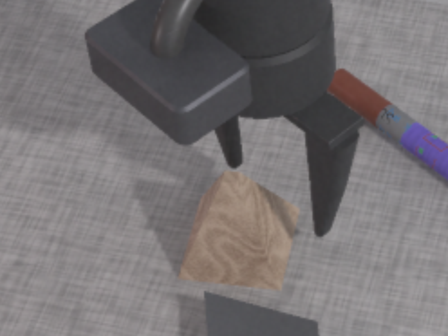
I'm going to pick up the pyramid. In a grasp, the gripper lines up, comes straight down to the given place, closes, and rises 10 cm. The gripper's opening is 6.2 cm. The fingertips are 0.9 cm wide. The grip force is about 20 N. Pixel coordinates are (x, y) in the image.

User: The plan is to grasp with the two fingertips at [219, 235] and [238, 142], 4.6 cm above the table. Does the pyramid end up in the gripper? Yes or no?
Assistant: Yes
